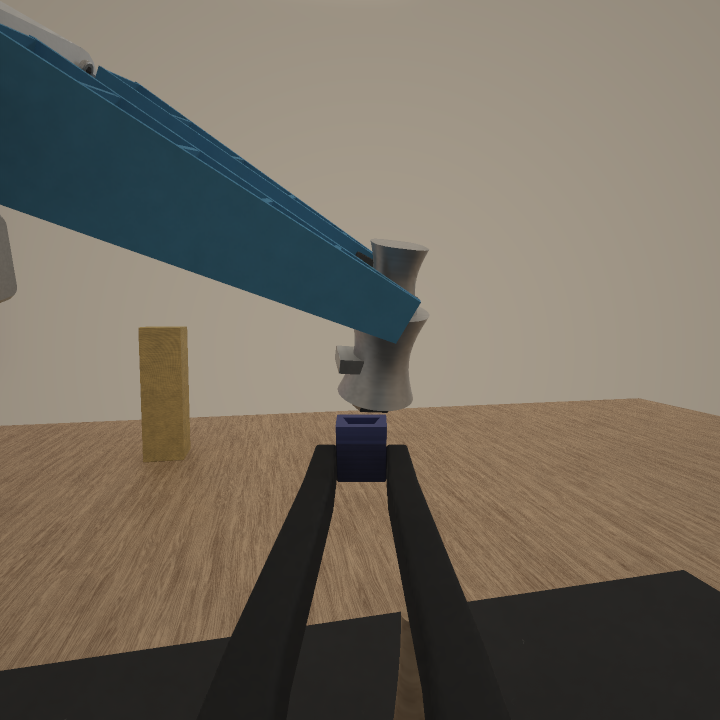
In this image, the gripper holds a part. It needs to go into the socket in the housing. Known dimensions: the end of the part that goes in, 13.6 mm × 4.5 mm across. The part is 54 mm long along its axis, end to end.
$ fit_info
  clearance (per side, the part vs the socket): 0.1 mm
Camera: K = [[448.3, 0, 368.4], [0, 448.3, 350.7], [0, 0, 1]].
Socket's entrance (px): (361, 420)
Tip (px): (372, 409)
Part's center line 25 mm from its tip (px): (384, 338)
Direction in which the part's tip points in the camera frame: [-0.14, 0.92, 0.37]
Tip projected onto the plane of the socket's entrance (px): (372, 442)
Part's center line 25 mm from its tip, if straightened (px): (373, 337)

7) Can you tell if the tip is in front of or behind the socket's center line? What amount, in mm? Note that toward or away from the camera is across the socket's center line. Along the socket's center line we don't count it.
14.6 mm in front

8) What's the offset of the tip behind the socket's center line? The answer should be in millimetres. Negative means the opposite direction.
-14.6

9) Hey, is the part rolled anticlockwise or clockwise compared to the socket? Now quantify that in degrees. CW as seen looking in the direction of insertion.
10° anticlockwise

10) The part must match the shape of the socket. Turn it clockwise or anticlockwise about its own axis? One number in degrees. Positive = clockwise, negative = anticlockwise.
10

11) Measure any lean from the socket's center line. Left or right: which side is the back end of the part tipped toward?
Right

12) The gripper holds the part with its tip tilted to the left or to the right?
The tip is tilted to the left.
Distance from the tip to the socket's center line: 15.1 mm
